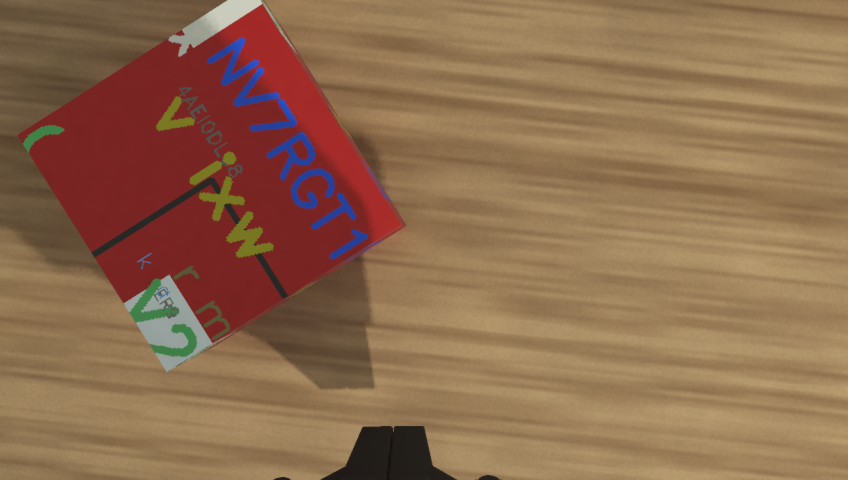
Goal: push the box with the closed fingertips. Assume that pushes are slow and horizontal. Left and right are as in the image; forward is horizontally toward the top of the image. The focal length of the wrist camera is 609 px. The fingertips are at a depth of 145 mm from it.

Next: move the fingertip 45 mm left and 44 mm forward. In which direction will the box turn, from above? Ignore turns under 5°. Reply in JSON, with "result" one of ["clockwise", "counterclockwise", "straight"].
{"result": "clockwise"}
